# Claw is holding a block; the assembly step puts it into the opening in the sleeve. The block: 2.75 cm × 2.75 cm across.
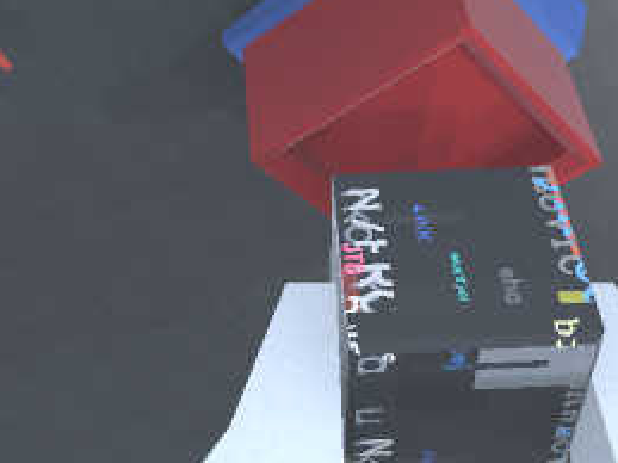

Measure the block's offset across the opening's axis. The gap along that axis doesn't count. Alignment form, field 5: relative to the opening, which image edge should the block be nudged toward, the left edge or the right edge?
Right edge
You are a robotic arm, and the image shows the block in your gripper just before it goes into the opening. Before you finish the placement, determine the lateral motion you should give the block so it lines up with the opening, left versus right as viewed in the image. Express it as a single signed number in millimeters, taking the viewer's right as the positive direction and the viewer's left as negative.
+2.1 mm
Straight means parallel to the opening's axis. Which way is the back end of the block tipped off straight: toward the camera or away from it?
The back end is tipped toward the camera.
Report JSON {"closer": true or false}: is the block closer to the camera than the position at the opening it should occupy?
{"closer": false}
